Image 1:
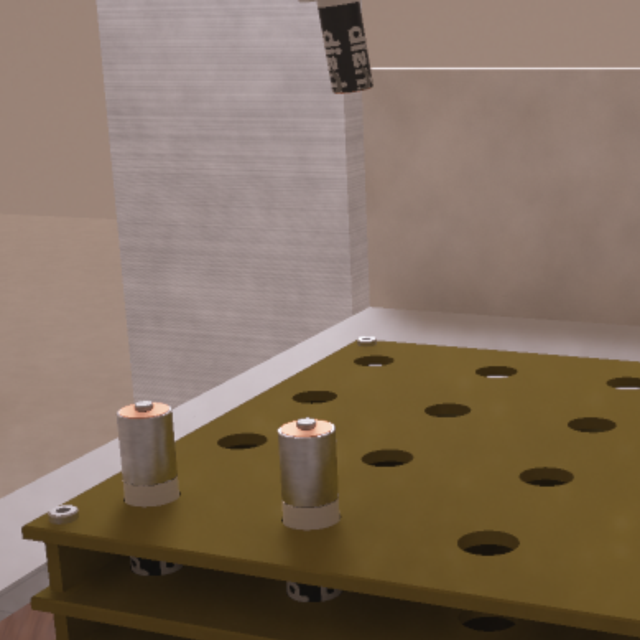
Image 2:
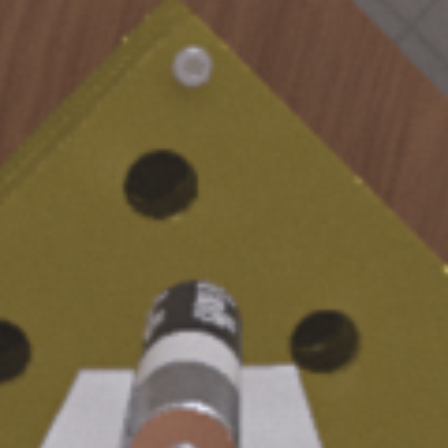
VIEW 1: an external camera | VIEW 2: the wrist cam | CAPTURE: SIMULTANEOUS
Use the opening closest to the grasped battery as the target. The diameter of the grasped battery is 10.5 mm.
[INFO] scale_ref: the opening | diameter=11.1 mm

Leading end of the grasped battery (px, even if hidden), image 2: [194, 326]
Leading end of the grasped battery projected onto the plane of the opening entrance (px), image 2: [138, 192]

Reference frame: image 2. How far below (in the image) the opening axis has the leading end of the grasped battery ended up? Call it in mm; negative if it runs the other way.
0.8
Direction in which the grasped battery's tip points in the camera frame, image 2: [0.01, -0.20, 0.98]
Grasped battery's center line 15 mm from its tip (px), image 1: [342, 29]
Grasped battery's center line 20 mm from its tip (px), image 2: [189, 380]
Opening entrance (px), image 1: [374, 360]
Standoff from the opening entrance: 71.1 mm
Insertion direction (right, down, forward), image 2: [-0.12, -0.20, 0.97]
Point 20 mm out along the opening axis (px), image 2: [175, 216]
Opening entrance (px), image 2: [161, 186]
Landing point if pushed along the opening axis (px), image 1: [363, 363]

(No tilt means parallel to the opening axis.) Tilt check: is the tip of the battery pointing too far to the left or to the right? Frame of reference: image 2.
right

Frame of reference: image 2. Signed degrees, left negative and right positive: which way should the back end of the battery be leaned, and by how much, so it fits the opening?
+8°
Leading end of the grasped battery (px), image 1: [353, 90]
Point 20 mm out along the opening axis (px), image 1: [371, 288]
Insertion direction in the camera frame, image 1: [0.02, 0.96, 0.29]

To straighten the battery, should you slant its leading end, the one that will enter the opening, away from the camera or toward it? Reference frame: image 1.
toward

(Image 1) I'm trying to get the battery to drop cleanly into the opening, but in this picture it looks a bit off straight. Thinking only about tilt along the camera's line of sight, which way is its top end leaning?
Toward the camera
